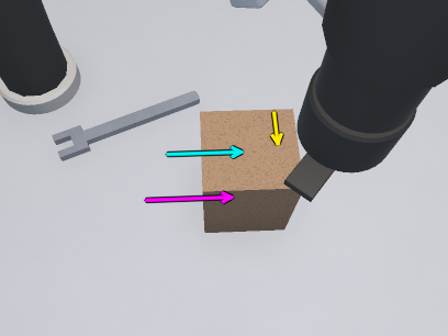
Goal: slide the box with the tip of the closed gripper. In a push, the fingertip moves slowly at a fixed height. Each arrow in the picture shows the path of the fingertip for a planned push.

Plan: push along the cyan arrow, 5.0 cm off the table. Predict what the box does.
It slides, and turns clockwise by about 40° (seen from above).
